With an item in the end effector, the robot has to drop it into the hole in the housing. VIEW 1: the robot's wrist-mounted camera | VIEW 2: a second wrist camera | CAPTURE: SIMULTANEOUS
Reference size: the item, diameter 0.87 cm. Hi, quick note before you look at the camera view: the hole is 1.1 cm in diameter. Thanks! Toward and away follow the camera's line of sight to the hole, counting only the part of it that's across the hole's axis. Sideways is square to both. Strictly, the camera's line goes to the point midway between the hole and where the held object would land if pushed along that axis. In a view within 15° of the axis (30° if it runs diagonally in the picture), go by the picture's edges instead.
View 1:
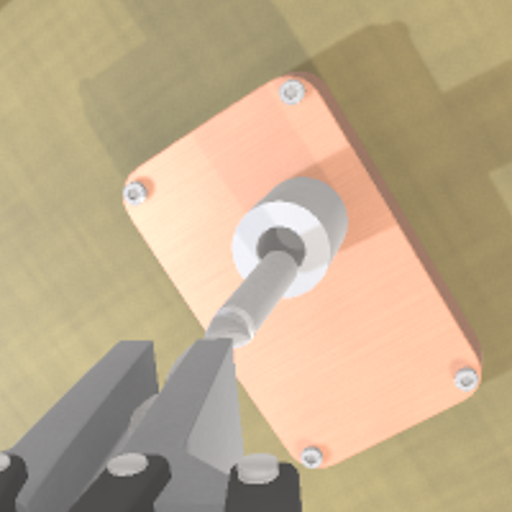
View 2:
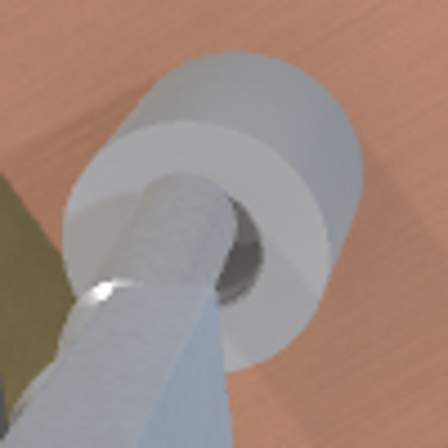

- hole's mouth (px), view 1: (280, 250)
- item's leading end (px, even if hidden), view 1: (279, 267)
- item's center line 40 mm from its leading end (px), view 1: (226, 335)
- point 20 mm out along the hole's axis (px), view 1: (260, 276)
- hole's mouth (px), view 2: (196, 250)
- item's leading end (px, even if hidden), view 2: (186, 220)
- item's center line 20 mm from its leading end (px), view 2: (155, 281)
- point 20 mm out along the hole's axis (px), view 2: (154, 321)
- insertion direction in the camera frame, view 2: [-0.07, -0.37, 0.93]
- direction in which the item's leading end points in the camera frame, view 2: [-0.13, -0.34, 0.93]
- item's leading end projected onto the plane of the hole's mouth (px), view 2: (190, 212)
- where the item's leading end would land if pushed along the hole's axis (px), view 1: (282, 264)

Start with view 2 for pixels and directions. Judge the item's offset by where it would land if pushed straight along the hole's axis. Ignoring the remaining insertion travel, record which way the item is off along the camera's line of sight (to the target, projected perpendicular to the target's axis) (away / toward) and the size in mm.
Toward, 3 mm

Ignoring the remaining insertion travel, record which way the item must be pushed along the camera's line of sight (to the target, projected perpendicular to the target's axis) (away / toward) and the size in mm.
Away, 3 mm

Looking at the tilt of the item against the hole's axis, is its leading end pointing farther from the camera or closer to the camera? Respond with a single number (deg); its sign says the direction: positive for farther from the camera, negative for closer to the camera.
3

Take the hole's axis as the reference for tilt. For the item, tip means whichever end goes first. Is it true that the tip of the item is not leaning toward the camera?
Yes

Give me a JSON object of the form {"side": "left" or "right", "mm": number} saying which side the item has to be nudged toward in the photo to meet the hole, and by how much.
{"side": "right", "mm": 2}

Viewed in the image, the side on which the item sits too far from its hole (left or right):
Left

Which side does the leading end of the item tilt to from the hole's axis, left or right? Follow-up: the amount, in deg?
left, 2°
